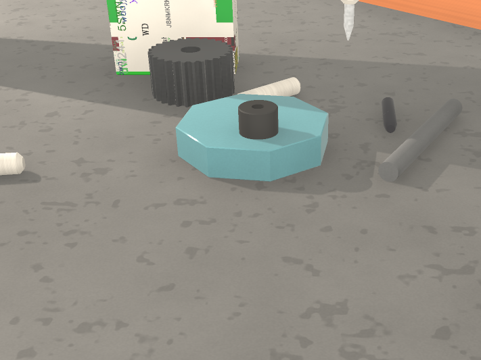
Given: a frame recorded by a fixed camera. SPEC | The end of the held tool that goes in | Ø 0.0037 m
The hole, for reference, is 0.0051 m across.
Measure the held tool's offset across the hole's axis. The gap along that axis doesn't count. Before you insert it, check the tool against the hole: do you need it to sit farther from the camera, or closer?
Closer

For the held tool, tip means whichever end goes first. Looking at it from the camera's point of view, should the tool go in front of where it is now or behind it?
front

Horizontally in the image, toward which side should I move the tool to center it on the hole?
The left.

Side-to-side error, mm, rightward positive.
35 mm

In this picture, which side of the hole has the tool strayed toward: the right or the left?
It has strayed toward the right.
